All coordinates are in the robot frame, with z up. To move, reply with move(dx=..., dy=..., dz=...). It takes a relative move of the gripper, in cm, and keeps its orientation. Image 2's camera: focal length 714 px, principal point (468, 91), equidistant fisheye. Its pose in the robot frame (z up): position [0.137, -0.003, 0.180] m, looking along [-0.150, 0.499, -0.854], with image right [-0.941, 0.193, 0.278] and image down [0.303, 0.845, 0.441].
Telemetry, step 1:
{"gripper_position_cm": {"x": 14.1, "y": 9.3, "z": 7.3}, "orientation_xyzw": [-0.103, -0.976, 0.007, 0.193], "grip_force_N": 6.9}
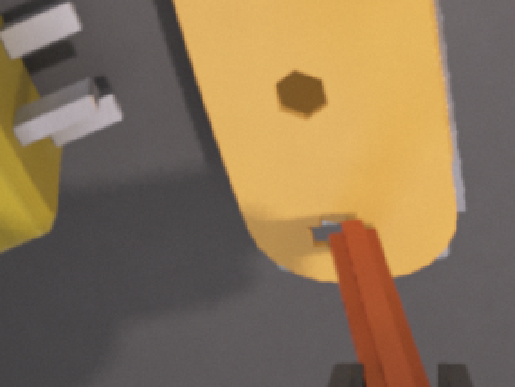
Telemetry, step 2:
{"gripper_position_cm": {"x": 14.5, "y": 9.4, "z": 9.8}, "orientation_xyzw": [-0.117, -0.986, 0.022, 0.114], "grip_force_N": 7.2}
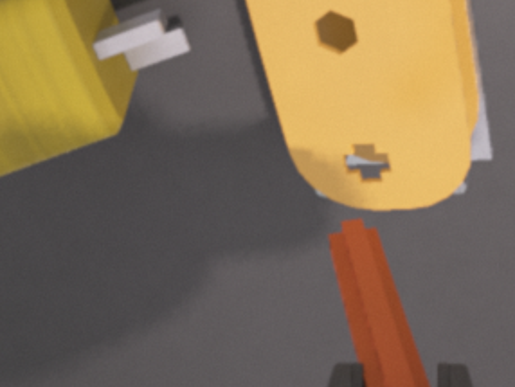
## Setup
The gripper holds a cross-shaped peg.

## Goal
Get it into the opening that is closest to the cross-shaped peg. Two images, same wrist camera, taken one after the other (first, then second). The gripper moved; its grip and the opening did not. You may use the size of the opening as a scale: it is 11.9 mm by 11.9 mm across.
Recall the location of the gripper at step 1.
{"x": 14.1, "y": 9.3, "z": 7.3}
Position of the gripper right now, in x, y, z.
{"x": 14.5, "y": 9.4, "z": 9.8}
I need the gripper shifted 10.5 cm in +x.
move(dx=10.5, dy=0.0, dz=0.0)
